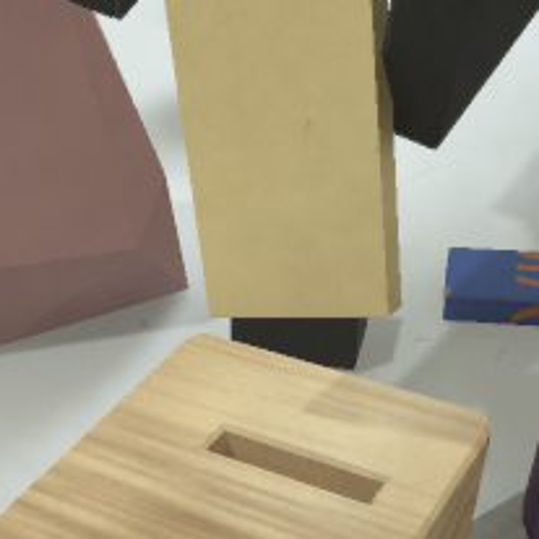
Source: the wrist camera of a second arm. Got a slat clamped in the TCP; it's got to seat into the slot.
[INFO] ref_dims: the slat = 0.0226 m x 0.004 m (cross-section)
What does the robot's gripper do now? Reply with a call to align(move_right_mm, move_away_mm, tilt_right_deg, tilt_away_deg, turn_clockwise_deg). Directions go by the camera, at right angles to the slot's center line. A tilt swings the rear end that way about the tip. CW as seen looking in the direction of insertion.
align(-0.5, -1.0, 8, -16, 1)
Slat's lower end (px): (302, 313)
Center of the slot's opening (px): (293, 462)
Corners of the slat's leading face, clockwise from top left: (209, 318), (226, 308), (401, 307), (388, 318)
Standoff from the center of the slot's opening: 20.9 mm
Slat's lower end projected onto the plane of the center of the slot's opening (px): (297, 457)
